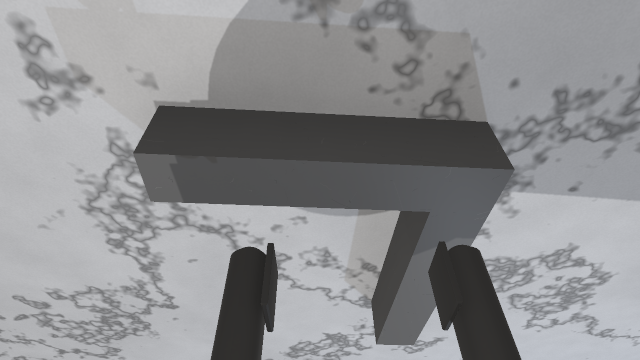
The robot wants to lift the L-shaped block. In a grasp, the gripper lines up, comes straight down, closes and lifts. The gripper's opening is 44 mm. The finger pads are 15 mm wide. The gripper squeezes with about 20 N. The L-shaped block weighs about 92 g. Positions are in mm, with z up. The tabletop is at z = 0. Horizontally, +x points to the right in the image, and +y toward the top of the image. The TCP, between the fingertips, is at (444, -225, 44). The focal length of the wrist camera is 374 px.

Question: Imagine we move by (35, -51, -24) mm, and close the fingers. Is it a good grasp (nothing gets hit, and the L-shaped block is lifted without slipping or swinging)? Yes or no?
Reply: Yes

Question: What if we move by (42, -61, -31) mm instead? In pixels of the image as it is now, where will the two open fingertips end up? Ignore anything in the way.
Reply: (384, 277) and (481, 276)

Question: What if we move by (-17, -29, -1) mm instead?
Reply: (233, 304) and (363, 303)
